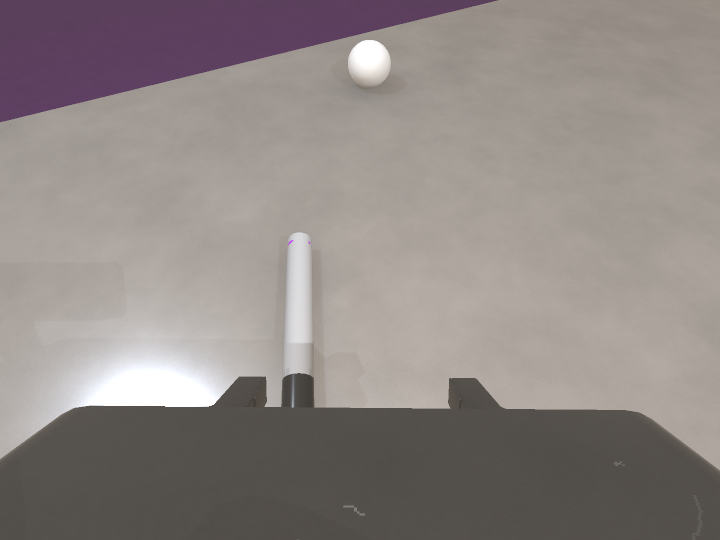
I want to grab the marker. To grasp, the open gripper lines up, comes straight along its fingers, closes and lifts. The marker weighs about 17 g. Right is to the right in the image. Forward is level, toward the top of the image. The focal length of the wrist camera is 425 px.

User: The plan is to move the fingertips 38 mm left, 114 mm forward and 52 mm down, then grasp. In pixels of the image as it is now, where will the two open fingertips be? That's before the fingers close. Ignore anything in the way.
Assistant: (245, 255) and (351, 256)

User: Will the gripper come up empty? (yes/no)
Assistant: no

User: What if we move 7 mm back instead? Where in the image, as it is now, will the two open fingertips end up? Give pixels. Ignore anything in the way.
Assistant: (263, 406) and (451, 408)
